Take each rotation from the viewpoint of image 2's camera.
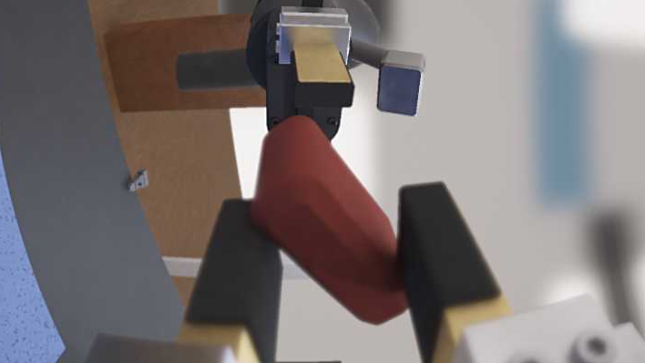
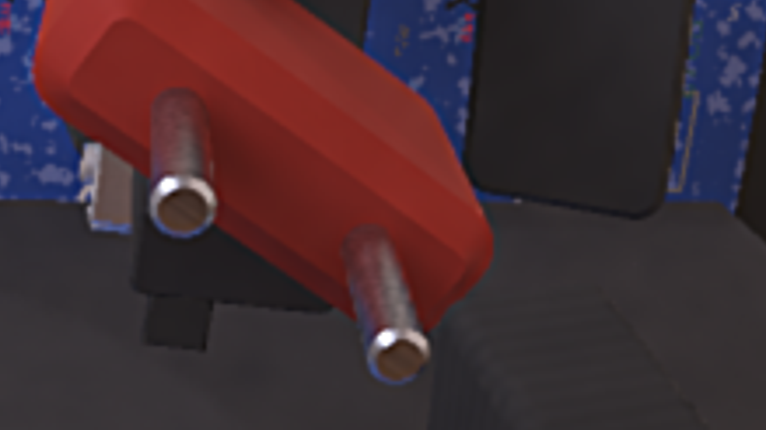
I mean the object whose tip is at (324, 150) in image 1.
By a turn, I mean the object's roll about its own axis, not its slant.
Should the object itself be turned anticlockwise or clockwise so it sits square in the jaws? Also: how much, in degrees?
30 degrees anticlockwise

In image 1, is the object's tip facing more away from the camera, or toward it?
away

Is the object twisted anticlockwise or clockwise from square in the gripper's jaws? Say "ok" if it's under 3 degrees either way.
clockwise
